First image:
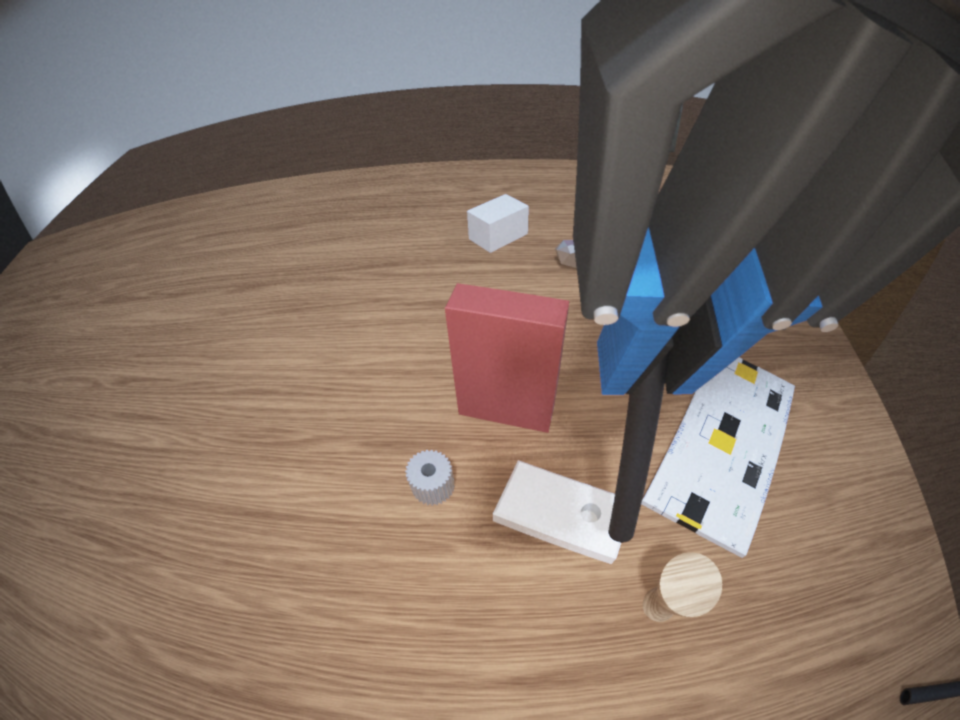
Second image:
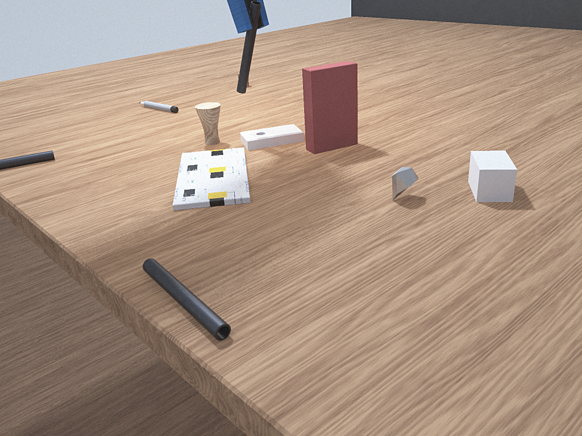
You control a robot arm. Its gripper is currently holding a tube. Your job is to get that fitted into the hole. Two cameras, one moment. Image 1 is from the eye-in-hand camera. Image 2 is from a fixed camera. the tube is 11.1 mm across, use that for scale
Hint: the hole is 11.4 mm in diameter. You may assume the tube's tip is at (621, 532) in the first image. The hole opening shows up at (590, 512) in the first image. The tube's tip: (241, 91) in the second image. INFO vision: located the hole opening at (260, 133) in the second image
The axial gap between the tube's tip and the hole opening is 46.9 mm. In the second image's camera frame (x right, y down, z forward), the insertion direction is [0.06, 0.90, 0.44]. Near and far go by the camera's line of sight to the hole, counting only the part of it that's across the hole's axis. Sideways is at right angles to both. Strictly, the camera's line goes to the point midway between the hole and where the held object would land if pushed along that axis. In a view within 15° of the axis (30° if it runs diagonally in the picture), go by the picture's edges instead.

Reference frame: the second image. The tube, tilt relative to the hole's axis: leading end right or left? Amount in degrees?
14° left
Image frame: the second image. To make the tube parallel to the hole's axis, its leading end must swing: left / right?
Right
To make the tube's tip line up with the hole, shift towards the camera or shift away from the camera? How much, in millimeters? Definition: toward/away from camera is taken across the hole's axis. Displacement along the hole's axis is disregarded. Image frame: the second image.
21.3 mm towards
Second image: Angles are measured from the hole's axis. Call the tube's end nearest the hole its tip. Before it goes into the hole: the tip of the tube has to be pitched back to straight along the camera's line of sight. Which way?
Toward the lens
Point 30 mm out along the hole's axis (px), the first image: (601, 489)
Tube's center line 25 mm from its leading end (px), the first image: (629, 490)
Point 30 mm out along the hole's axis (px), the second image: (258, 108)
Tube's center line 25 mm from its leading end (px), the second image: (244, 71)
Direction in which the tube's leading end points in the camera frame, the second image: [-0.21, 0.74, 0.63]
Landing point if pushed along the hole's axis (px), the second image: (244, 129)
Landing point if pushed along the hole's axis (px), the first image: (599, 562)
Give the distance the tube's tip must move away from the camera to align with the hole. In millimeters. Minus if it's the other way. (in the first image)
22.2
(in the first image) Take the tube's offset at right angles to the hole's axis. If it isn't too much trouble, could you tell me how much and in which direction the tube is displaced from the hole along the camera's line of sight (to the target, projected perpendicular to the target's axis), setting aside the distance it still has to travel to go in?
22.2 mm toward the camera
